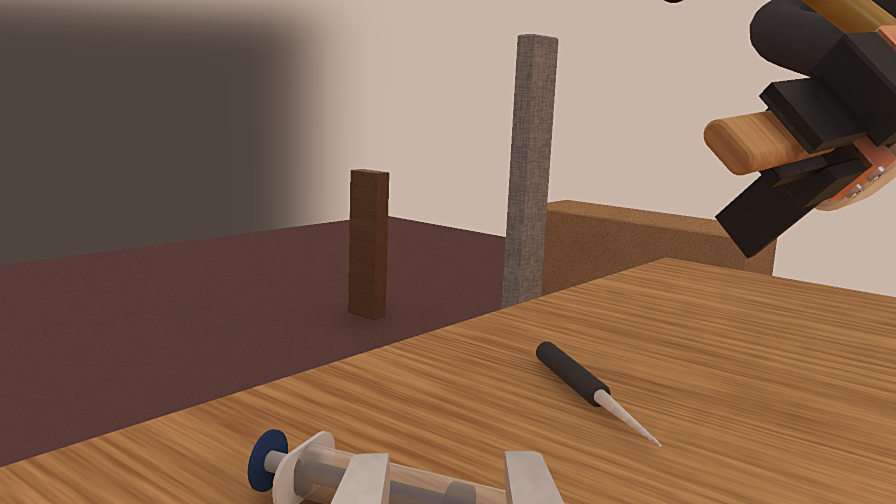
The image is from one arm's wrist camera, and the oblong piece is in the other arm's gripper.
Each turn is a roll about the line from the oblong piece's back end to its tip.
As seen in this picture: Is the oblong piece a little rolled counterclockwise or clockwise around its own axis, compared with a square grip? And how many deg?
Counterclockwise, 3 degrees

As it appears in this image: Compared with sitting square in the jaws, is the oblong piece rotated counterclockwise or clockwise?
Counterclockwise
